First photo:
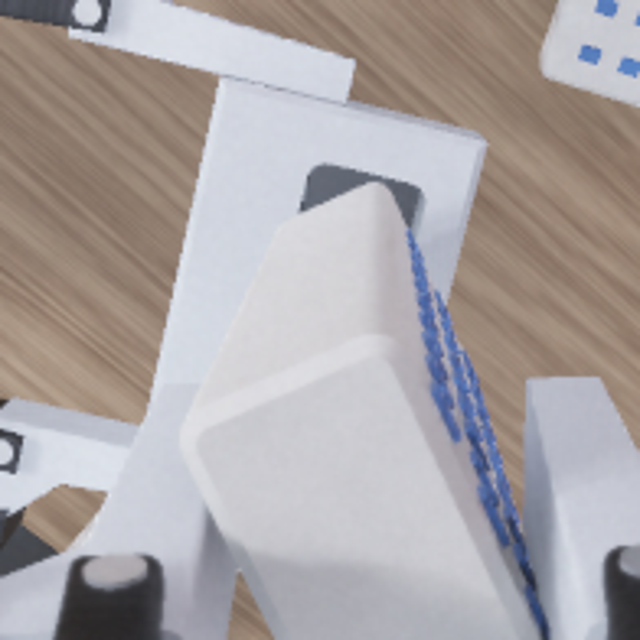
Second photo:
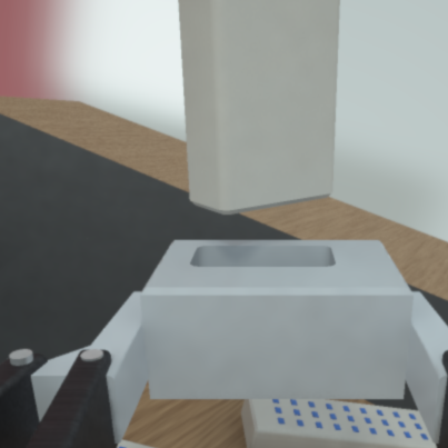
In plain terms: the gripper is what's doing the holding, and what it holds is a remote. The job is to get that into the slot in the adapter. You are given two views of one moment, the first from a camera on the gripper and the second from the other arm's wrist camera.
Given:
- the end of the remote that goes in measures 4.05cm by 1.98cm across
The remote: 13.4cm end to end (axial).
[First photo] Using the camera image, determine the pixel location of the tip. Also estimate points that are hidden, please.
[380, 315]

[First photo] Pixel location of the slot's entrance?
[342, 291]

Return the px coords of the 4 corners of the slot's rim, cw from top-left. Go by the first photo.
[311, 158], [429, 187], [372, 419], [256, 392]

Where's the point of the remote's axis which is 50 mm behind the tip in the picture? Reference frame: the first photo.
[381, 380]

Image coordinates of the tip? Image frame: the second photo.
[263, 200]

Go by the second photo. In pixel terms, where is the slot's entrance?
[263, 255]

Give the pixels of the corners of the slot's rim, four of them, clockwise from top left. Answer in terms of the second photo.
[198, 245], [330, 245], [336, 266], [188, 266]

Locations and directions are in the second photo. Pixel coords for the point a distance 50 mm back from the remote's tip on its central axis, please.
[261, 9]

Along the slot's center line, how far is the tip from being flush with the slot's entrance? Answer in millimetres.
14.8 mm

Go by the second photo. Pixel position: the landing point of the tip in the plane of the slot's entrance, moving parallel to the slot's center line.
[263, 248]

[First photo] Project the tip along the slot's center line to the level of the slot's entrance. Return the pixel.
[379, 300]

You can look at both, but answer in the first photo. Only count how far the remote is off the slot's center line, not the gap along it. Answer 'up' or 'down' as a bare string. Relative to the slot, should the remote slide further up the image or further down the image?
up

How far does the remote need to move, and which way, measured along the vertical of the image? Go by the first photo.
1.6 mm toward the top

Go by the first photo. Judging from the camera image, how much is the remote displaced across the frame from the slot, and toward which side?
6.3 mm toward the right

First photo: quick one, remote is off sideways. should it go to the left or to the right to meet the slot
to the left

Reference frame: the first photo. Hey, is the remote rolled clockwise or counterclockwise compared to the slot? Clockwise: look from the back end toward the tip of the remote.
Counterclockwise

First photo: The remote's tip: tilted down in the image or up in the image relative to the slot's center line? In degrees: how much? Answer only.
0°

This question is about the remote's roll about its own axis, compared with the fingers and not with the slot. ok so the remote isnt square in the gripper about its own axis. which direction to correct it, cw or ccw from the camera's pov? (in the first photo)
cw

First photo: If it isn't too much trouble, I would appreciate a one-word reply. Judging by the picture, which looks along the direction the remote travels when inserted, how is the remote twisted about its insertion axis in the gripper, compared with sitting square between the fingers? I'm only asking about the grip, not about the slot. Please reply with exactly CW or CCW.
CCW
